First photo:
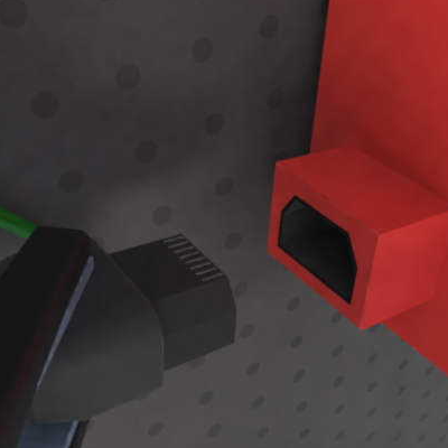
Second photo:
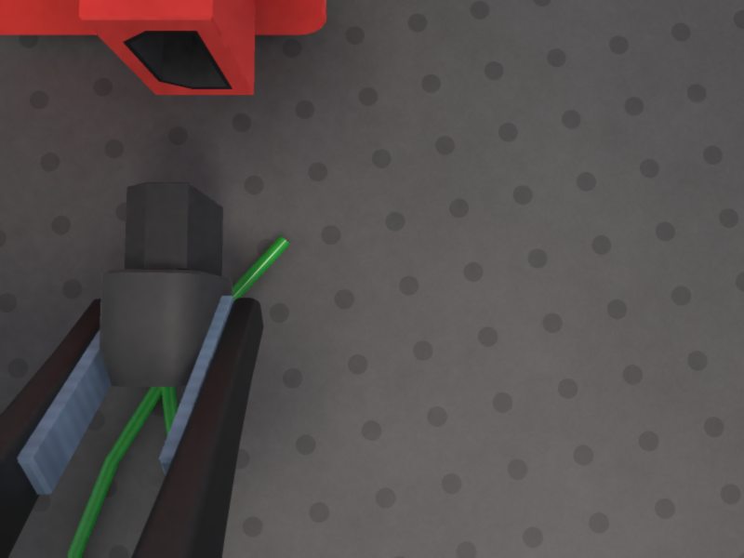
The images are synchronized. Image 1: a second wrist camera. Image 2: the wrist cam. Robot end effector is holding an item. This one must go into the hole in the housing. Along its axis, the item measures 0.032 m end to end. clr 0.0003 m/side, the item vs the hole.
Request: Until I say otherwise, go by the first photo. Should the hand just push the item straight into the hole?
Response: Yes. It's lined up and straight, so slide it straight in.
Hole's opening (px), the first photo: (316, 244)
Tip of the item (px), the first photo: (203, 282)
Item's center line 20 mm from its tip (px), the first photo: (85, 321)
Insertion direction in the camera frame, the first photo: [0.78, -0.28, 0.56]
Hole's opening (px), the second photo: (179, 63)
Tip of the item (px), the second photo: (176, 195)
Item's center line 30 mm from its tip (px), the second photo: (172, 368)
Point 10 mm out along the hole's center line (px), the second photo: (178, 117)
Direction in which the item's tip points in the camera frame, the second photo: [0.00, -1.00, 0.07]
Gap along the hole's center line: 23.9 mm
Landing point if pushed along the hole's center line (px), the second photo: (179, 63)
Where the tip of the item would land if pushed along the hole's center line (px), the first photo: (316, 244)
